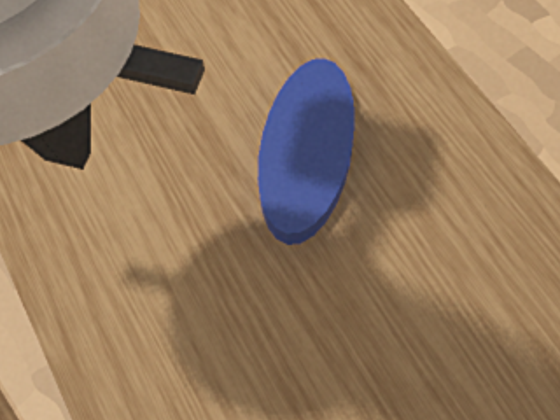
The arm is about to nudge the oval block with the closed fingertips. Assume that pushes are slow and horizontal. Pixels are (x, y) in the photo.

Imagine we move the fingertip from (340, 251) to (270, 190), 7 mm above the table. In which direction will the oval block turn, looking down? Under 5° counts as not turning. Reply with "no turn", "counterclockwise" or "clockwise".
clockwise
